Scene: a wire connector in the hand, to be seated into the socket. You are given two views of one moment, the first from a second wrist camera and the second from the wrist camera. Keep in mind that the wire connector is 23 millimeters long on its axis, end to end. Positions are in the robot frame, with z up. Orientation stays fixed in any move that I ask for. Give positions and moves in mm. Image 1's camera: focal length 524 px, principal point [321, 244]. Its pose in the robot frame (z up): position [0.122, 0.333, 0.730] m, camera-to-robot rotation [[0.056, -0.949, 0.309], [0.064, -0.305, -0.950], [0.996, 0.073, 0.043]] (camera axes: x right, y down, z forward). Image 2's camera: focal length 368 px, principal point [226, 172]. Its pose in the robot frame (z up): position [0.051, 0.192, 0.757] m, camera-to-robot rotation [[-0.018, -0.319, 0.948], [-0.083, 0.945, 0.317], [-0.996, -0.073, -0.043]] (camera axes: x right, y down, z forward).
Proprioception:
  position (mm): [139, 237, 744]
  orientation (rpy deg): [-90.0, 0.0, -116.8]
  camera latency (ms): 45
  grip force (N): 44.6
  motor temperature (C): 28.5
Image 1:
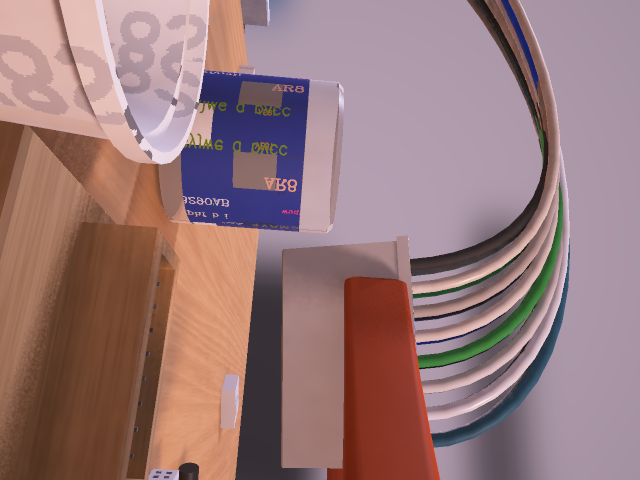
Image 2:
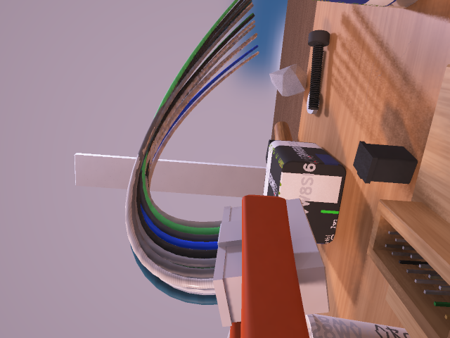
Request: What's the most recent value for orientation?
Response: [-90.0, 0.0, -116.8]
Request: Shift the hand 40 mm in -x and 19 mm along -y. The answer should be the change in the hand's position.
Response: [-40, -19, 0]
